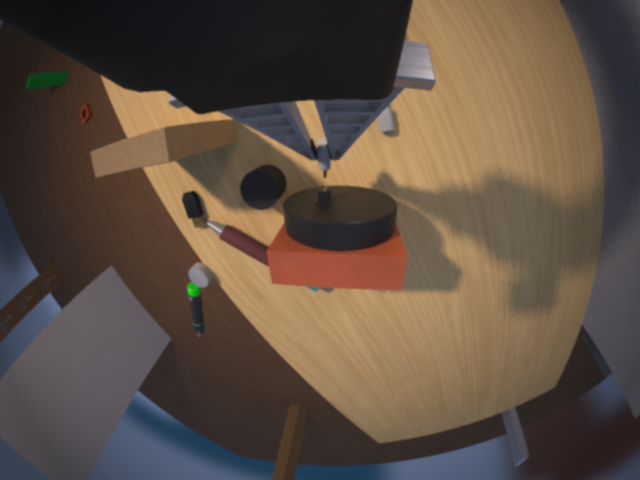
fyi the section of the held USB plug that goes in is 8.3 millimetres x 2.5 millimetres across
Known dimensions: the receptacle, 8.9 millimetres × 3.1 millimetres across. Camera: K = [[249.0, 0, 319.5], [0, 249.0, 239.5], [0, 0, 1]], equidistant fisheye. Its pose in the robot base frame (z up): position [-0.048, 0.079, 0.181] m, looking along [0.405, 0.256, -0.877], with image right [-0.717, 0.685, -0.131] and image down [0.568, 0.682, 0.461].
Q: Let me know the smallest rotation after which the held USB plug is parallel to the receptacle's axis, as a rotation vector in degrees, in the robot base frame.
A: [14, -12, 0]
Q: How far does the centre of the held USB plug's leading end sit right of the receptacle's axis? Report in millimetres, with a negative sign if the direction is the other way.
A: 1
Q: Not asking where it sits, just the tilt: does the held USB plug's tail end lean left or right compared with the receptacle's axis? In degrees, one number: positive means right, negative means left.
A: -2
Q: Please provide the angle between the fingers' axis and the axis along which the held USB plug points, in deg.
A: 45 deg
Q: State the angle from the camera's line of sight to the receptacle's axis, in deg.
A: 74 deg
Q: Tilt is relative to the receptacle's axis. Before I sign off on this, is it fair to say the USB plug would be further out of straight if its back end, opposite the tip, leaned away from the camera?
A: No
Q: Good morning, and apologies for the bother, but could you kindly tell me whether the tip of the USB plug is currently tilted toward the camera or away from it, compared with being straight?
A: Away
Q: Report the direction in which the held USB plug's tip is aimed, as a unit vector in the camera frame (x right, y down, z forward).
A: [0.06, 0.70, 0.71]
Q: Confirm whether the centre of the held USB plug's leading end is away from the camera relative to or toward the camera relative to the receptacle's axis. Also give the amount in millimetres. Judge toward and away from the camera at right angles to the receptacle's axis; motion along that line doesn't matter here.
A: Can't tell exactly from this view: somewhere between 4 mm toward and 7 mm away. A closer look or another angle would help.
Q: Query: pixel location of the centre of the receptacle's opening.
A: (324, 188)
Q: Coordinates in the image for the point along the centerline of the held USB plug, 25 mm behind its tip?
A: (323, 141)
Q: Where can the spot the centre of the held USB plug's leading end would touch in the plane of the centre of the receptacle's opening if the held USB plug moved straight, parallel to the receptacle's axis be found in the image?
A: (325, 186)
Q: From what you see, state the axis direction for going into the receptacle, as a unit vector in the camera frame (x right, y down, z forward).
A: [0.03, 0.89, 0.46]
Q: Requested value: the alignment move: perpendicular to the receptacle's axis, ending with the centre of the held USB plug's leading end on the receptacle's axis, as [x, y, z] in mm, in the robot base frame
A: [0.3, -0.2, 4.5]
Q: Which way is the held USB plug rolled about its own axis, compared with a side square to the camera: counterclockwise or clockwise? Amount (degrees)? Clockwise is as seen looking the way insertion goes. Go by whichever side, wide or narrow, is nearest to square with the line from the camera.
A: Hard to tell from this view: somewhere between 24 deg clockwise and 15 deg counterclockwise. I'd look again from closer, or from another side.
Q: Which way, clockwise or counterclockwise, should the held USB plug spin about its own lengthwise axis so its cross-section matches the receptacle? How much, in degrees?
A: Hard to tell from this view: probably between 5 deg clockwise and 34 deg counterclockwise. I'd look again from closer, or from another side.
